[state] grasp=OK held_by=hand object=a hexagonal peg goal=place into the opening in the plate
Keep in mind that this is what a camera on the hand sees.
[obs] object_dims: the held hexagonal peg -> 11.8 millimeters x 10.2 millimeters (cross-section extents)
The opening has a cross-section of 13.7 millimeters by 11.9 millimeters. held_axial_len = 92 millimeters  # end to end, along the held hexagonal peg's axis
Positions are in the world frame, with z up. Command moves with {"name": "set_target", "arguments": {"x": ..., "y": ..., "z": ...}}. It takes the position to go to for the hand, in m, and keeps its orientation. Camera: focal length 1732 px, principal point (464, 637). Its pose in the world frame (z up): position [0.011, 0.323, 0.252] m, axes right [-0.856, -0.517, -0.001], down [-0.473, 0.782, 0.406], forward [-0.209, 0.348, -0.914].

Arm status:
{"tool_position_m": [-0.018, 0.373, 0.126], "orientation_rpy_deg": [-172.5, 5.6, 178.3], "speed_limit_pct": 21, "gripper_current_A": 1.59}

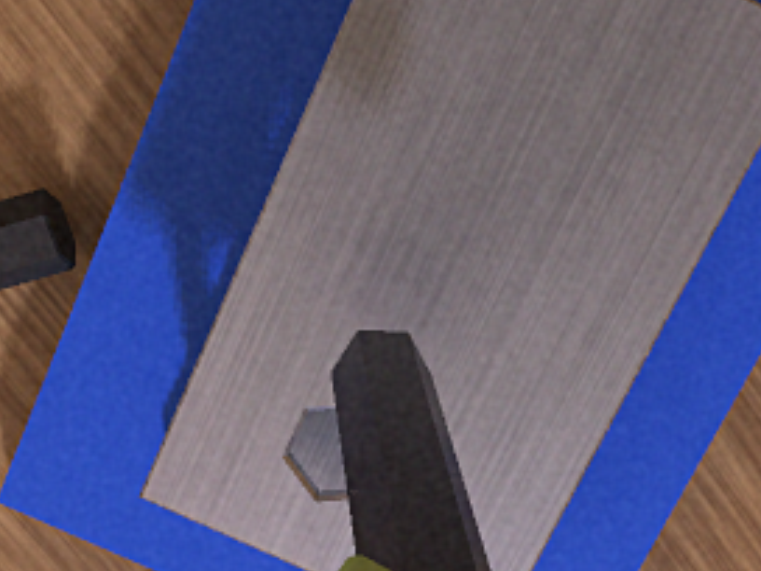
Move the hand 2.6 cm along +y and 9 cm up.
{"name": "set_target", "arguments": {"x": -0.018, "y": 0.399, "z": 0.216}}
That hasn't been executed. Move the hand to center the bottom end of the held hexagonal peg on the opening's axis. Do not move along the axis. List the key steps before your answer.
Now at [-0.018, 0.373, 0.126]
Move by [-0.003, 0.018, 0.000]
x: -0.018 - 0.003 = -0.021
y: 0.373 + 0.018 = 0.391
z: 0.126 + 0.000 = 0.126
Answer: {"name": "set_target", "arguments": {"x": -0.021, "y": 0.391, "z": 0.126}}
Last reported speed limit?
21%
